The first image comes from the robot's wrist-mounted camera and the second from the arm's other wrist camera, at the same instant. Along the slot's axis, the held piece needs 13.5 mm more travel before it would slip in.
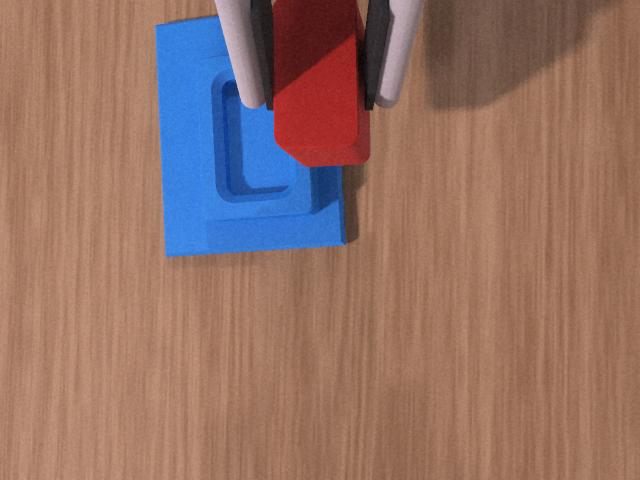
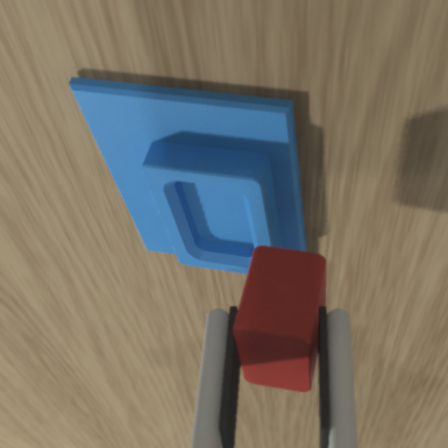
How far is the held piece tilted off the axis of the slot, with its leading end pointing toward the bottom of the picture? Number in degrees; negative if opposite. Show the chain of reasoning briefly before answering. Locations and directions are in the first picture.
Leading end at [332, 99]
20 mm back along its center line: [314, 69]
If it were straight, that would be at [312, 70]
The difference has a component of 1.2 px toward the top of the picture
At about 5.48 px/mm, that's 1.2 / 5.48 = 0.2 mm
Its tail end leans asin(0.2 / 20) = 1° that way, so its leading end points toward the bottom of the picture
So: 1

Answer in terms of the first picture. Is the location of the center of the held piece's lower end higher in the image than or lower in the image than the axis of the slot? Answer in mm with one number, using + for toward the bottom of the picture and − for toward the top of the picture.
-3.4

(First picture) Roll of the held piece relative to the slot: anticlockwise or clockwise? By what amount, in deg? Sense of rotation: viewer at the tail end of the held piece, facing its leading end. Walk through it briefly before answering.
Across its leading end, its midline runs from [296, 102] to [369, 97]
Matched to the slot, that would run from [296, 103] to [369, 95]
So it's rolled about 2° clockwise
So: Clockwise, 2 degrees

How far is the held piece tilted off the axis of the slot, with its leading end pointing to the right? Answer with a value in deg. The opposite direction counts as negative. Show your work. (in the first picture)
Leading end at [332, 99]
20 mm back along its center line: [314, 69]
If it were straight, that would be at [312, 70]
The difference has a component of 2.0 px to the right
At about 5.43 px/mm, that's 2.0 / 5.43 = 0.4 mm
Its tail end leans asin(0.4 / 20) = 1° that way, so its leading end points to the left
So: -1

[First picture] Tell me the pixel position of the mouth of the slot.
[252, 133]

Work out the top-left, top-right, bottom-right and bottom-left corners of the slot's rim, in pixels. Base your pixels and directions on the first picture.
[218, 78], [282, 70], [288, 190], [224, 195]

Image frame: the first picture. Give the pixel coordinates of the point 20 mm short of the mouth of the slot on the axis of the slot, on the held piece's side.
[223, 113]

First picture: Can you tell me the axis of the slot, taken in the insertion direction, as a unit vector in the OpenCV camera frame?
[0.20, 0.04, 0.98]

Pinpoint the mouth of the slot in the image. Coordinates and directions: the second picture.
[215, 227]

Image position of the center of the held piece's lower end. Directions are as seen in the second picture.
[292, 283]

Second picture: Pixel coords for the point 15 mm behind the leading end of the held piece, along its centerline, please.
[278, 342]

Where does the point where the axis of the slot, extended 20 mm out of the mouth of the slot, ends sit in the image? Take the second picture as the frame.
[192, 298]

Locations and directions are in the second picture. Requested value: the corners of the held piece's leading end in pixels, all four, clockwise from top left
[253, 242], [326, 253], [325, 318], [263, 308]

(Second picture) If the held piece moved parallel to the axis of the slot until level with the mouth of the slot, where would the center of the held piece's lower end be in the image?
[304, 235]

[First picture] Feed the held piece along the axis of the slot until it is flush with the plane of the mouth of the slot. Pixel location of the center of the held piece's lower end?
[343, 114]
